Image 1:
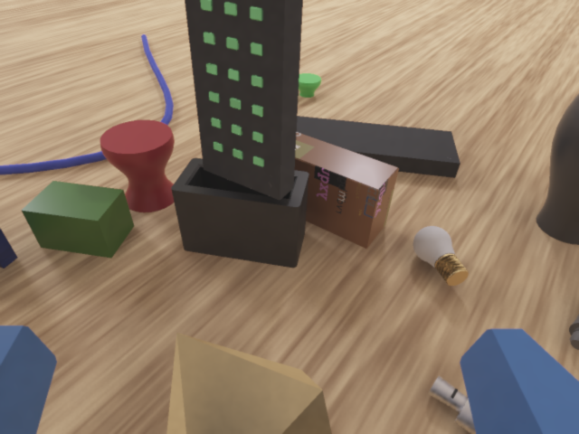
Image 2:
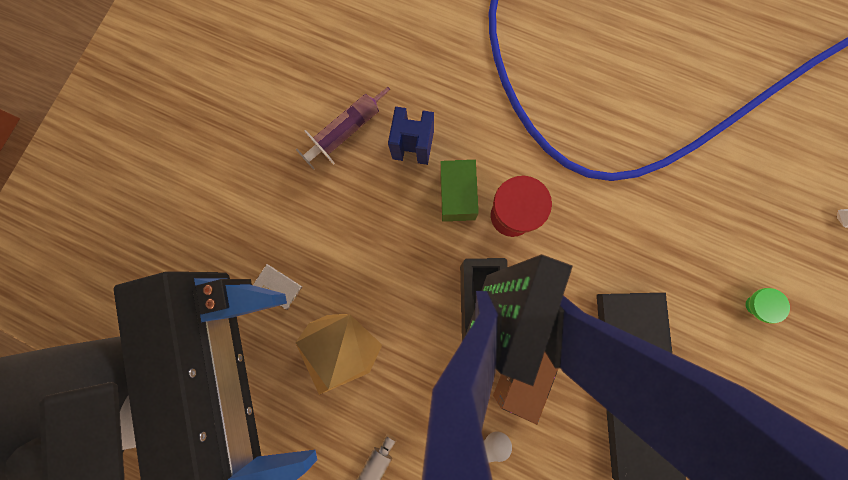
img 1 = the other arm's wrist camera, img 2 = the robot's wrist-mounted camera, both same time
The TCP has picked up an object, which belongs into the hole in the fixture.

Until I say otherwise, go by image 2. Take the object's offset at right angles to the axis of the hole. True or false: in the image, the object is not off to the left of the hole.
False

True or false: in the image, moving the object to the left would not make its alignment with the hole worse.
False

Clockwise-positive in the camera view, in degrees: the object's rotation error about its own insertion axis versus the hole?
21°

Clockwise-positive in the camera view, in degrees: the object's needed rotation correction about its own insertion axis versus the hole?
-21°

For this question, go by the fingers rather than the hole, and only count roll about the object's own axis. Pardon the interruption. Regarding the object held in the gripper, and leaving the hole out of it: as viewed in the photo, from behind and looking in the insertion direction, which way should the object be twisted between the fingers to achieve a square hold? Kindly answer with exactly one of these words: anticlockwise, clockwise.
anticlockwise

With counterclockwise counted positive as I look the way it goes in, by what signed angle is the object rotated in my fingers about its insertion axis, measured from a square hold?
-21°

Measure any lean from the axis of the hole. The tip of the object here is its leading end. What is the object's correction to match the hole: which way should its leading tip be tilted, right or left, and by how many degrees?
Right, 2 degrees

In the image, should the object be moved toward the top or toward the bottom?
Top

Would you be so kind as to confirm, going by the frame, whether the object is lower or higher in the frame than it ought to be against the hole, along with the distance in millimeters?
Lower, 4 mm
